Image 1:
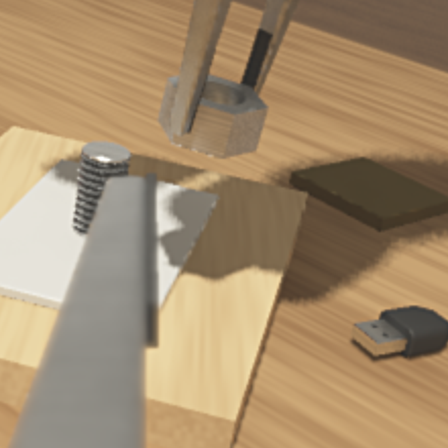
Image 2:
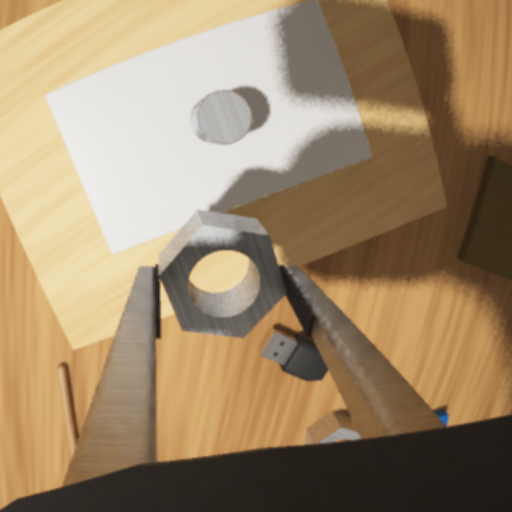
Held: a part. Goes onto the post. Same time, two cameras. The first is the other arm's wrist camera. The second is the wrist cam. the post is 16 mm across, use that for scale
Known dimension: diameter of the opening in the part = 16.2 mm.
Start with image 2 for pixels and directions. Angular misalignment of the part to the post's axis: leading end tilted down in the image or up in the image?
Up
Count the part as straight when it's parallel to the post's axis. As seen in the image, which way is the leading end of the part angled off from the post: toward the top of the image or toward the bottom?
top
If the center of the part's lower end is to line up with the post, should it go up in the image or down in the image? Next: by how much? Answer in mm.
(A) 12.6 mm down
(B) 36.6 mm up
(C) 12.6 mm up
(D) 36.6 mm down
B
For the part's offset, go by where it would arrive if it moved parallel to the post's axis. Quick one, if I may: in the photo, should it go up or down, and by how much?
Up, 36.6 mm
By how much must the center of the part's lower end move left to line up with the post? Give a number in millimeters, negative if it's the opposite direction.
-3.8
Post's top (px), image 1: [106, 150]
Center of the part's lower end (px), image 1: [206, 136]
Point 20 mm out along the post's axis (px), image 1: [114, 89]
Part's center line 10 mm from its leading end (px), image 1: [214, 104]
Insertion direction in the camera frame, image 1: [-0.14, 0.91, 0.39]
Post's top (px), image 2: [225, 117]
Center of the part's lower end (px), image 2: [217, 262]
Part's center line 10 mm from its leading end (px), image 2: [222, 278]
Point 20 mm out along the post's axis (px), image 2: [238, 113]
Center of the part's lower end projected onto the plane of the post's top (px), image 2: [208, 246]
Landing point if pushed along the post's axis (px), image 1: [196, 192]
